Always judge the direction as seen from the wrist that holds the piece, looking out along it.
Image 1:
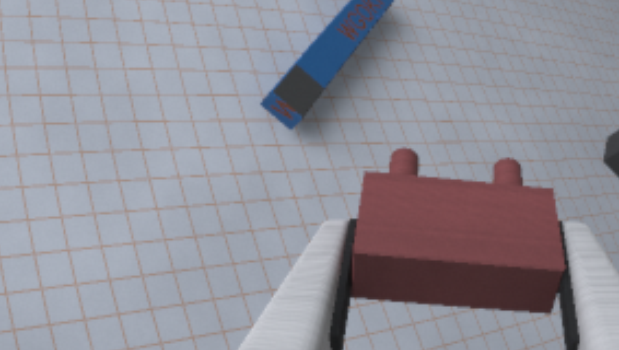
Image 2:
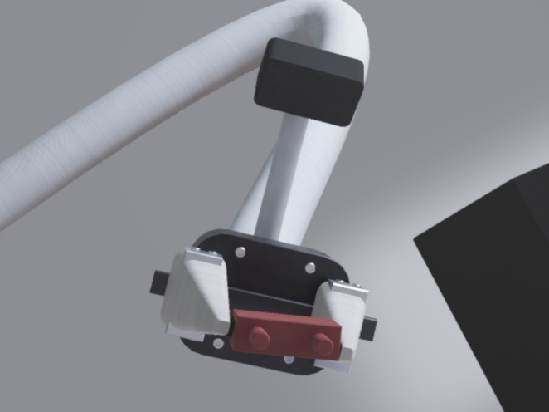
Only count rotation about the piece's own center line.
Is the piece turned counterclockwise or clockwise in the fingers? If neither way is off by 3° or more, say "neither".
Clockwise
